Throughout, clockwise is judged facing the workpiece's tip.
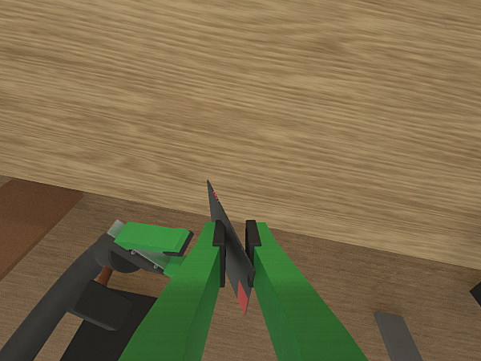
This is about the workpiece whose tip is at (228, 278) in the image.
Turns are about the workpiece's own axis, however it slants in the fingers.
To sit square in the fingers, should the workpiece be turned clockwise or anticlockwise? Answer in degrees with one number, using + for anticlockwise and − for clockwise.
24.7
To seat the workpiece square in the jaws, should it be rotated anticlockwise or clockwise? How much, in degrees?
24.7° anticlockwise
